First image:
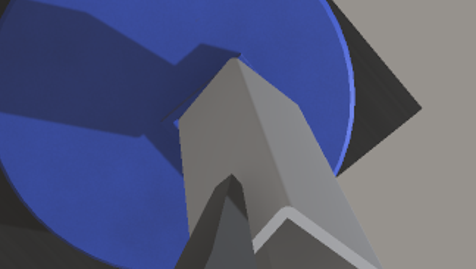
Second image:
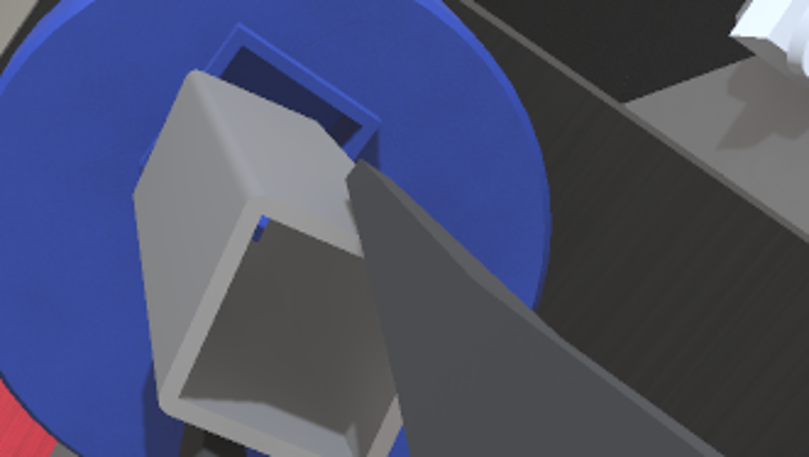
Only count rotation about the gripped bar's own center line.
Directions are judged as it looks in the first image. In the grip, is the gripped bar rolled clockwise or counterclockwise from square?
counterclockwise
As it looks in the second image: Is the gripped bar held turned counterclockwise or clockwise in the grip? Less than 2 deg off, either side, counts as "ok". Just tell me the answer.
counterclockwise
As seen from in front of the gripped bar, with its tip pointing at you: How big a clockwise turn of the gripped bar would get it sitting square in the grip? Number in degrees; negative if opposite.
-10
